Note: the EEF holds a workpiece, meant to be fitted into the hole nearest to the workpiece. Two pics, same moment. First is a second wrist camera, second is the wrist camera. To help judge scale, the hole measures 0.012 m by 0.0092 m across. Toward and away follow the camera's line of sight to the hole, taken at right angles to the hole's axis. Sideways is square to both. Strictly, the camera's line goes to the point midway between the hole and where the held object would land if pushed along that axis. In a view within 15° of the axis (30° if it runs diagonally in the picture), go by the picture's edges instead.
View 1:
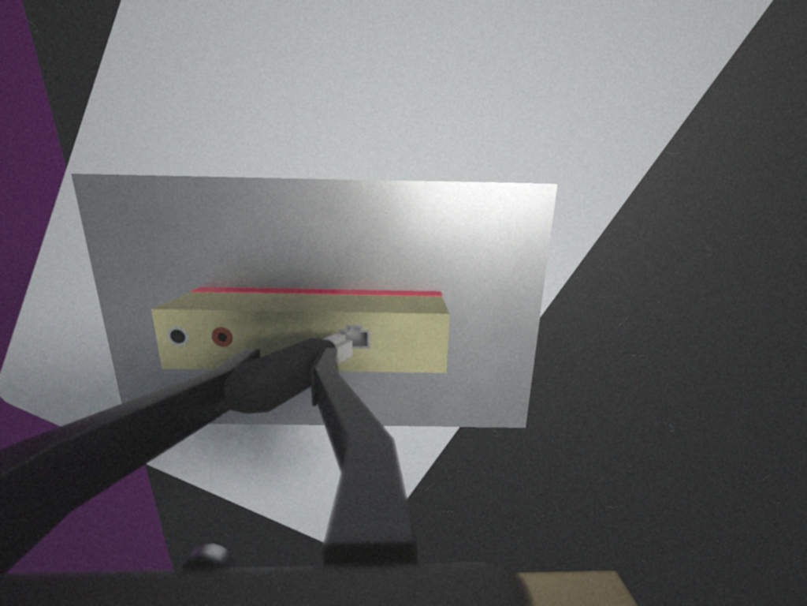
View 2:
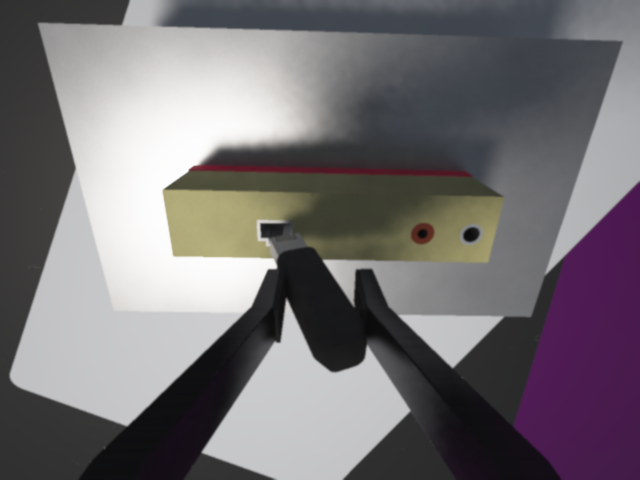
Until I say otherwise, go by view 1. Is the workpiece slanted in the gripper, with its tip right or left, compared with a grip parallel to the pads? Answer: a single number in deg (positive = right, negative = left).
21

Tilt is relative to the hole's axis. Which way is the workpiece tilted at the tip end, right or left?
Right

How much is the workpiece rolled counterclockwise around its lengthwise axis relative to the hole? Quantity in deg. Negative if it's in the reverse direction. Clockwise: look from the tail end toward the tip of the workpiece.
1

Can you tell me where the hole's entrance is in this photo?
(354, 339)

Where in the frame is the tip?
(340, 346)

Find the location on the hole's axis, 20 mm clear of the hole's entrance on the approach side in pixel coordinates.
(348, 357)

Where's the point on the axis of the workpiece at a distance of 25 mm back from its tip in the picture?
(306, 363)

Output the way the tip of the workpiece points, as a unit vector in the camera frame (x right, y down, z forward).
[0.34, -0.13, 0.93]

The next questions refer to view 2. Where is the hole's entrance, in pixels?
(274, 230)

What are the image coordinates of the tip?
(284, 242)

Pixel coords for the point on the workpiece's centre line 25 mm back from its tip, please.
(306, 281)

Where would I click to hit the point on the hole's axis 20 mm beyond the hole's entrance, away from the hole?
(269, 253)

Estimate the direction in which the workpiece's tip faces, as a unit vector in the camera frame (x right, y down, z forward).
[-0.36, -0.50, 0.79]

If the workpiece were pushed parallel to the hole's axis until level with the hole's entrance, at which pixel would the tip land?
(286, 232)

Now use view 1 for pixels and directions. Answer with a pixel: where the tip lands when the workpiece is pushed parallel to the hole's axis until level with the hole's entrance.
(344, 338)

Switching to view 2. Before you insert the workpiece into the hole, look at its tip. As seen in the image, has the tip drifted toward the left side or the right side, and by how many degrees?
The left side, 22 degrees

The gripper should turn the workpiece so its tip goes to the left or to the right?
So the tip goes to the right.
